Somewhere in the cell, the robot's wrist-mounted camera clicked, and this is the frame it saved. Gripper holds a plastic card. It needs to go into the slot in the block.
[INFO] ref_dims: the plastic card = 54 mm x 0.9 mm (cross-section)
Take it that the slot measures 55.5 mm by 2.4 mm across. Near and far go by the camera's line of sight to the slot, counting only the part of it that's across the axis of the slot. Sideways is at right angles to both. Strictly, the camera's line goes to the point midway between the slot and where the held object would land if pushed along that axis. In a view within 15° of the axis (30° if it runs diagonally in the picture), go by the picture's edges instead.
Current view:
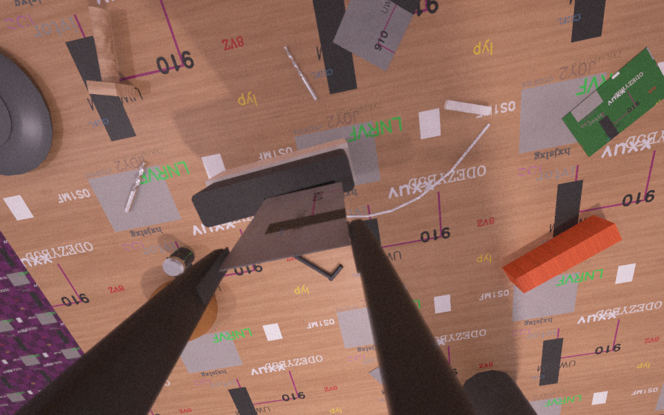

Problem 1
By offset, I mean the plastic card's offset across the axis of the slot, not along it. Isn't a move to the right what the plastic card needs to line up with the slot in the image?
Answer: No
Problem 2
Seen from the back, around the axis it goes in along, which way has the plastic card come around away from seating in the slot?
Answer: Clockwise
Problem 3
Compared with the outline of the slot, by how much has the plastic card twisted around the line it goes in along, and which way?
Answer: Clockwise, 2.2°.
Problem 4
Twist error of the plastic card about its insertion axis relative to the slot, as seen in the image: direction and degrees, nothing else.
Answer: clockwise 2.2°
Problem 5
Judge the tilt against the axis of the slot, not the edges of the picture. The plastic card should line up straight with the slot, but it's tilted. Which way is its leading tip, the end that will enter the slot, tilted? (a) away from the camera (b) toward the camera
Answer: b
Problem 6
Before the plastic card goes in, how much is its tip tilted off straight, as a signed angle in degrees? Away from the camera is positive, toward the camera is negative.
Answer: -1.6°
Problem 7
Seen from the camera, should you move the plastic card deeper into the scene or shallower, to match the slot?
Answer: Deeper
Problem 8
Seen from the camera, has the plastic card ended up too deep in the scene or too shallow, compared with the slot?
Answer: Too shallow
